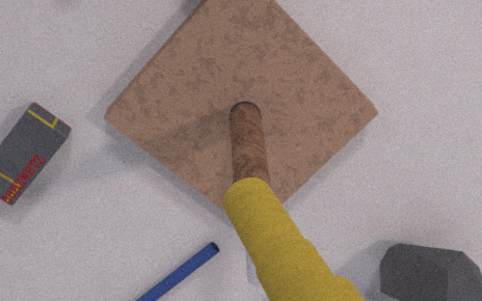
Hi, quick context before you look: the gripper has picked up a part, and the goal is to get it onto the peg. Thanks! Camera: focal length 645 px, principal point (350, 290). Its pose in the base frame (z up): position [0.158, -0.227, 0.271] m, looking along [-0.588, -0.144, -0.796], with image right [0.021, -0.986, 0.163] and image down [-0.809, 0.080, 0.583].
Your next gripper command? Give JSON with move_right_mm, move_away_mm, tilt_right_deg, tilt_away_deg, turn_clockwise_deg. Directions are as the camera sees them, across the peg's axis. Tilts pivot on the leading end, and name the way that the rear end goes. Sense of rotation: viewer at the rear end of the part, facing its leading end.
{"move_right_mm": 1.4, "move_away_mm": 31.0, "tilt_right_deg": -15, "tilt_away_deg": -4, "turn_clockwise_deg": 0}
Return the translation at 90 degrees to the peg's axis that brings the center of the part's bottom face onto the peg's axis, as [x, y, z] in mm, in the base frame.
[-31.0, -1.6, 0.0]
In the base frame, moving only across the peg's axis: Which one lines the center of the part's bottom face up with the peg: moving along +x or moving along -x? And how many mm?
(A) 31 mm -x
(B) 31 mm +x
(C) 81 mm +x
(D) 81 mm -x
A
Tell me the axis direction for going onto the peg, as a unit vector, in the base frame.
[0.00, 0.00, -1.00]
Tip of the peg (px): (260, 276)
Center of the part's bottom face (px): (247, 199)
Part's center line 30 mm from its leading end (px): (296, 279)
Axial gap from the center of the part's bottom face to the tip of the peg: 15 mm
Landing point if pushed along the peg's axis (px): (245, 169)
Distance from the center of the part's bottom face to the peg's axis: 31 mm
